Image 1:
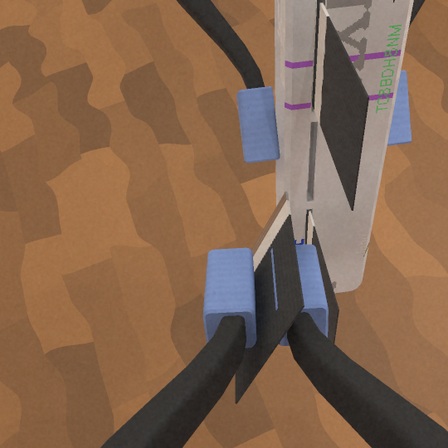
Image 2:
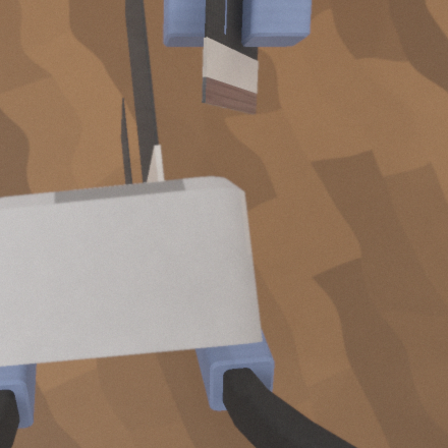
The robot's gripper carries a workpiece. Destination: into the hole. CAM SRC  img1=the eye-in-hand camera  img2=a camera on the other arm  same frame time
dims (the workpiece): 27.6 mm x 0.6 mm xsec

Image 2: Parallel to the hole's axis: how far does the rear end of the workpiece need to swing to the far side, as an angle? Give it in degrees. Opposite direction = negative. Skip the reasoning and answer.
14

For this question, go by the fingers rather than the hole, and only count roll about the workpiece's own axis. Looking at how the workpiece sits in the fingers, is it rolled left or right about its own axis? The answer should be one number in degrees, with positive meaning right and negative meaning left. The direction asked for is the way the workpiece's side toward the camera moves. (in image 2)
-29

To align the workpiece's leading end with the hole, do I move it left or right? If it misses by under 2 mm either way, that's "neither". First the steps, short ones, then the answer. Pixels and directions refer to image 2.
Leading end at (231, 109), hole at (144, 254)
Gap along the axis ≈ 24.1 mm
Pushed straight in, it lands at (247, 243)
Its miss has a component of 103.8 px right
Scale that way ≈ 5.8 px/mm
Offset = 103.8 / 5.8 = 17.9 mm
Answer: Left

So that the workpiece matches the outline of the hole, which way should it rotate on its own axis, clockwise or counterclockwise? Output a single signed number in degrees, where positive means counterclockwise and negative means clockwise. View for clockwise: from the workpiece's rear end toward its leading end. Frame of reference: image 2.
29

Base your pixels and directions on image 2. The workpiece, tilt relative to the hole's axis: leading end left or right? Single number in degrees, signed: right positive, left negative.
-8

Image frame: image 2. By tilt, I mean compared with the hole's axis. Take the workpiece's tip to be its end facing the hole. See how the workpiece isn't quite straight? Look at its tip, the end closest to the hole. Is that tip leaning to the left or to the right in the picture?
Left

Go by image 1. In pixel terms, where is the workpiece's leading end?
(260, 236)

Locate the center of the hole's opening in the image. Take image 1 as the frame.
(312, 165)

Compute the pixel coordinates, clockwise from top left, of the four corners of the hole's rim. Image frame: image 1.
(311, 123), (318, 122), (313, 201), (307, 202)

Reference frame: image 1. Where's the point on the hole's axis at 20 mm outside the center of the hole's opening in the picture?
(329, 217)

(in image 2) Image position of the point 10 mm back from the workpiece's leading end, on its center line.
(233, 50)

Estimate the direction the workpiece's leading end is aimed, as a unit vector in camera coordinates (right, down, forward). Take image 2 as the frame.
[0.00, 0.99, 0.16]

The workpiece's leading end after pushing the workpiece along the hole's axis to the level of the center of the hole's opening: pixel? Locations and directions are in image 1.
(247, 170)
